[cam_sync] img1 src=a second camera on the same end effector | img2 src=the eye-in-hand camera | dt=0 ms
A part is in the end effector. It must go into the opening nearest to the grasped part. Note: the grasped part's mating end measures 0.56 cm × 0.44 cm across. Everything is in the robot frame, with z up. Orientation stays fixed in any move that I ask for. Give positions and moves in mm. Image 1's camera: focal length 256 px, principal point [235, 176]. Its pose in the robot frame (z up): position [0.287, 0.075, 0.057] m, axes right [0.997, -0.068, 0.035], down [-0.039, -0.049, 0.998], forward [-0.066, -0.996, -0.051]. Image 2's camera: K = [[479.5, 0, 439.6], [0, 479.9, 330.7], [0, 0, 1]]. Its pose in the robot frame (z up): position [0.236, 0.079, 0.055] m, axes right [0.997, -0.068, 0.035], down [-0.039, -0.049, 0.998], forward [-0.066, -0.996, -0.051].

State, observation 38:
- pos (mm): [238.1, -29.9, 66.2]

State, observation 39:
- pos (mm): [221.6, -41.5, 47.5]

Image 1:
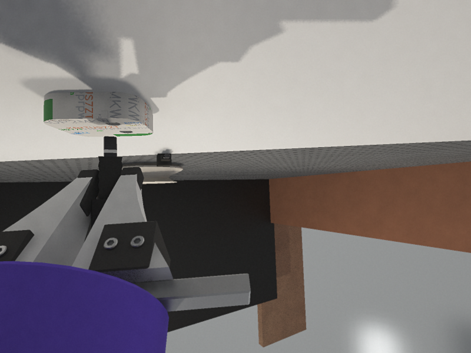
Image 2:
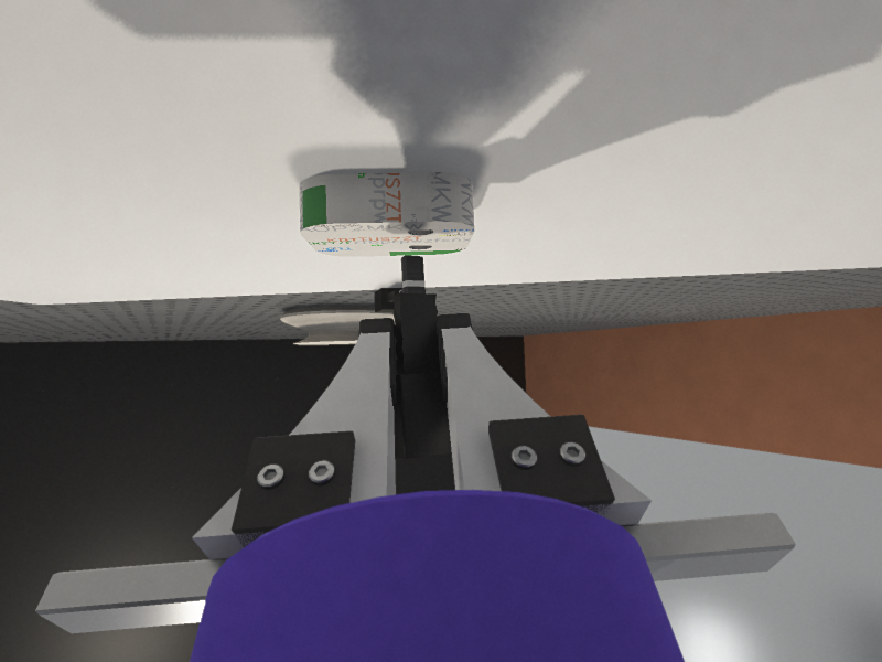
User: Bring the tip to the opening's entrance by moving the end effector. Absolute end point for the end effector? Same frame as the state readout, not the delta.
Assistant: [224.3, -39.1, 41.8]

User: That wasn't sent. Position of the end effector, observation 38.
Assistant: [238.1, -29.9, 66.2]
